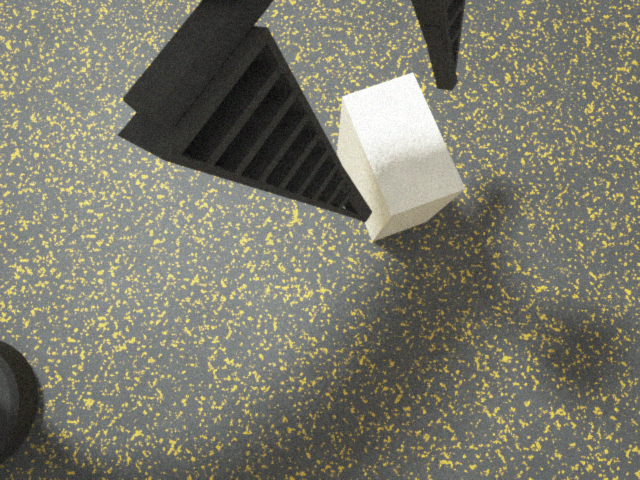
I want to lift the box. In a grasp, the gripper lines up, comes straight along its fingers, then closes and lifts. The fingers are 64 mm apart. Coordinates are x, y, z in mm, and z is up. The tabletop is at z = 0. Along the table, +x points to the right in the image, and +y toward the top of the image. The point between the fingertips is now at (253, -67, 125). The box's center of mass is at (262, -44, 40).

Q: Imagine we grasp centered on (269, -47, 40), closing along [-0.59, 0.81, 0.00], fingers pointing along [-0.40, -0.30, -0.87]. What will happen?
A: A finger hits the box on the way in.
